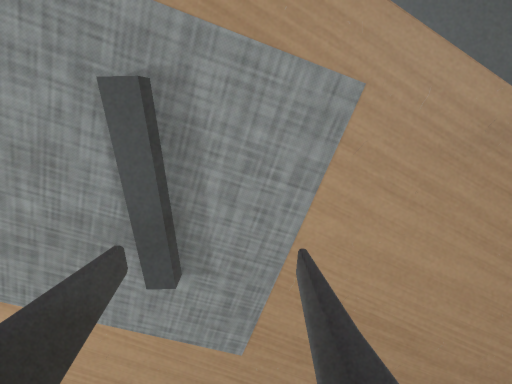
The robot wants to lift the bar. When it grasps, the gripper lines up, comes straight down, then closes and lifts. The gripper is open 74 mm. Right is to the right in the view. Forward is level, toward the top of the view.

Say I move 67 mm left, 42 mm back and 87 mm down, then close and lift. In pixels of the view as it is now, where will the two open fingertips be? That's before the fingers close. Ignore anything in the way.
(107, 236) and (196, 237)

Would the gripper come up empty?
No.

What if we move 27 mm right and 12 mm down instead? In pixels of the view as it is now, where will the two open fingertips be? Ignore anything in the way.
(194, 242) and (348, 245)

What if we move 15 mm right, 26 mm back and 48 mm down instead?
(193, 246) and (305, 248)

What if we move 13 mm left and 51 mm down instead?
(145, 208) and (262, 210)

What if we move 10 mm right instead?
(148, 258) and (319, 261)

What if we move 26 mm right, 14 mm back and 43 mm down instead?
(207, 233) and (326, 236)

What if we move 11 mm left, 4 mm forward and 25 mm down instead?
(127, 222) and (268, 225)

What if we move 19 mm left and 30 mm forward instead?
(62, 194) and (253, 198)
